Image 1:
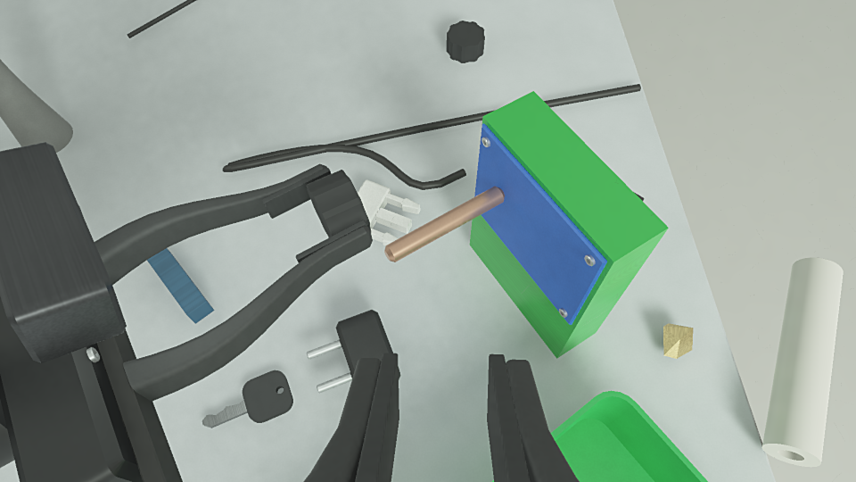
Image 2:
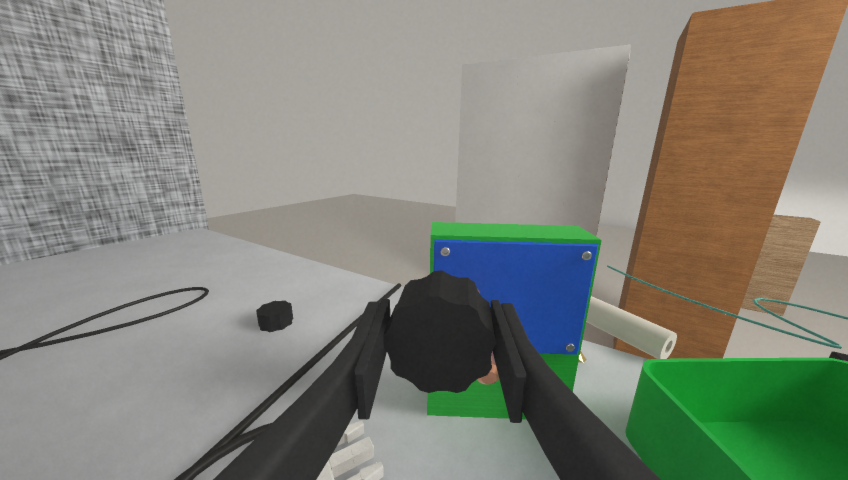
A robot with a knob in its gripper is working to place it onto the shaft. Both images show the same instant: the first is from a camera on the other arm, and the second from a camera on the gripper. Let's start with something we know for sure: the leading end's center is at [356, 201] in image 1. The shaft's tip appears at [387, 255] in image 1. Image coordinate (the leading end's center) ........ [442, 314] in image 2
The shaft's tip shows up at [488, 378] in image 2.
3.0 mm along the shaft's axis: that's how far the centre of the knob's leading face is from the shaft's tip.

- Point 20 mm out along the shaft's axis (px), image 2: [500, 433]
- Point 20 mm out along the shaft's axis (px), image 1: [346, 278]
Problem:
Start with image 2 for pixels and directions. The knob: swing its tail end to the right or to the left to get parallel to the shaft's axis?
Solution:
Right
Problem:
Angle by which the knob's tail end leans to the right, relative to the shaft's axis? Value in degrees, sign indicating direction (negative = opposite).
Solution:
-3.9
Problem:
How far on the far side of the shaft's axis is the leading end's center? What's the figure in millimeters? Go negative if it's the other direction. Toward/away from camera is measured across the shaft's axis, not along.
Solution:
-26.7
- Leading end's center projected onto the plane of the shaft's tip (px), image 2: [442, 309]
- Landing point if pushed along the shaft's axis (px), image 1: [362, 198]
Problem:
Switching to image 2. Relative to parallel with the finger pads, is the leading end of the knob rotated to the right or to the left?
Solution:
Right
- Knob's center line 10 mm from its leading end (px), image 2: [439, 334]
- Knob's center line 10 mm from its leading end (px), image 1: [333, 211]
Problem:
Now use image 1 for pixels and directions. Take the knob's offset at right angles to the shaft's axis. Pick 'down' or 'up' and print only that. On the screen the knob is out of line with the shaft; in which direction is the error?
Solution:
up
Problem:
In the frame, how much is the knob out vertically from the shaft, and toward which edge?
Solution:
25.9 mm, toward the top edge
